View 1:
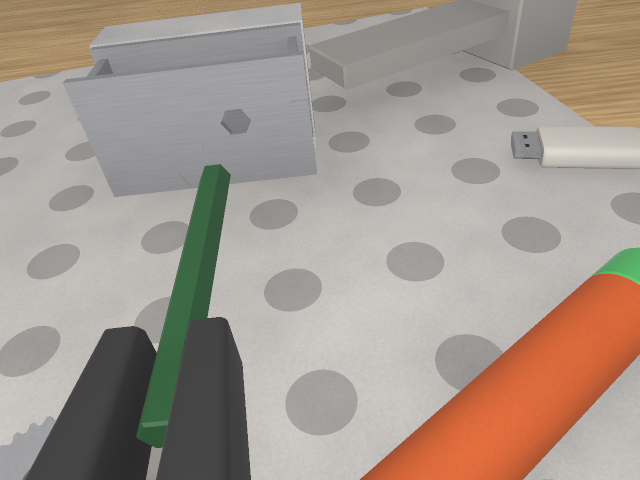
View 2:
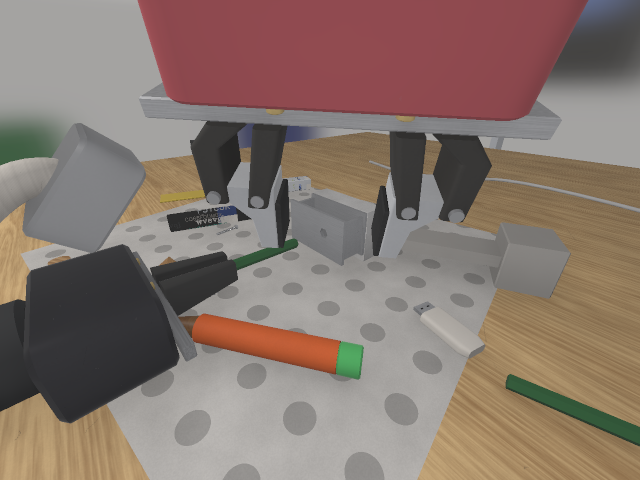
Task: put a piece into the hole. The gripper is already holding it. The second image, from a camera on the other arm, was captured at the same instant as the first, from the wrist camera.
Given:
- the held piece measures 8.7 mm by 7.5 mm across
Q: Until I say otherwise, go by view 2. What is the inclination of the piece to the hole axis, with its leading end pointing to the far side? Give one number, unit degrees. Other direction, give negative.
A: 1
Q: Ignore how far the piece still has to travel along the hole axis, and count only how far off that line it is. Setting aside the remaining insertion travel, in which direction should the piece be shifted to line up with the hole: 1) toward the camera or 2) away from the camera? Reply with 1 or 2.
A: 1
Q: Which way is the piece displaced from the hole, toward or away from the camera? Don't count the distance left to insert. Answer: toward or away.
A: away
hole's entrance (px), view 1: (235,121)
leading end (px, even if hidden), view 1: (215,175)
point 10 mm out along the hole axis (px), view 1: (233,137)
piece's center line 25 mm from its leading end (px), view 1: (204,230)
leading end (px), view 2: (295,242)
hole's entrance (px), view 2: (323,233)
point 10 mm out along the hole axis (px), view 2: (315,236)
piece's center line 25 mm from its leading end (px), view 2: (271,251)
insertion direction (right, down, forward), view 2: [0.76, -0.29, 0.58]
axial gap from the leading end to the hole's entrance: 29.4 mm
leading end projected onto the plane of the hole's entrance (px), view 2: (320,232)
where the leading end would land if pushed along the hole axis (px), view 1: (225,125)
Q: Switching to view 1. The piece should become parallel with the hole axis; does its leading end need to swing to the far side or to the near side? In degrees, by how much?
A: 1° to the near side
